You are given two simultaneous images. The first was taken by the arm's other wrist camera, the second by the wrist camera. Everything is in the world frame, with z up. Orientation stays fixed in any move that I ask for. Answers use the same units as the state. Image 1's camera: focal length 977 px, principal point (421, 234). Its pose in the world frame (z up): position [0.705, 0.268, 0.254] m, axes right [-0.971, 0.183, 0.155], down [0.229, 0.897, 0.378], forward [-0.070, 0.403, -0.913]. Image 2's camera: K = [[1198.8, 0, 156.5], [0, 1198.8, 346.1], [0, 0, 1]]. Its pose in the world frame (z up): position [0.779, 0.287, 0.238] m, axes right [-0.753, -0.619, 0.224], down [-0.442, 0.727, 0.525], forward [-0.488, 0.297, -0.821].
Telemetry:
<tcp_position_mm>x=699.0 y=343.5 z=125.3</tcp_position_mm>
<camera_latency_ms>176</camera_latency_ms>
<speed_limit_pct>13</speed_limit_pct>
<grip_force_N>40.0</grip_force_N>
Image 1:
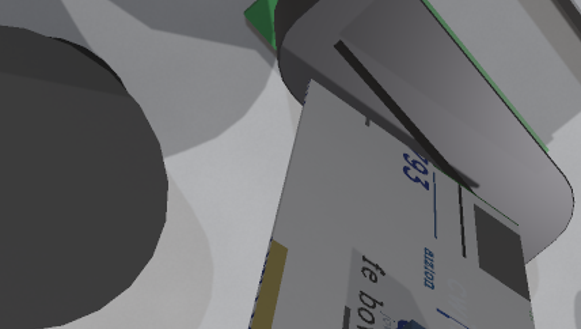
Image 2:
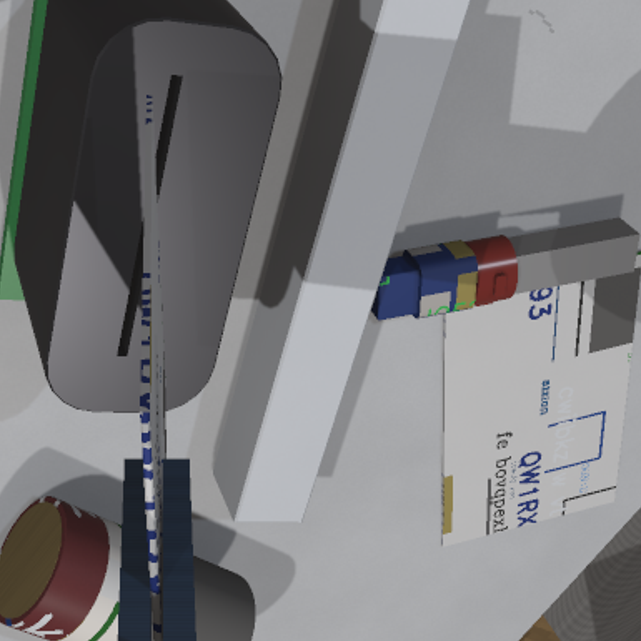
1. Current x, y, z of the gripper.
x=699.0 y=343.5 z=125.3

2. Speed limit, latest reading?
13%

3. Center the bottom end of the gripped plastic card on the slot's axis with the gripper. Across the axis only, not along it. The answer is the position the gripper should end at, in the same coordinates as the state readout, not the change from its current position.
x=696.5 y=344.2 z=125.3
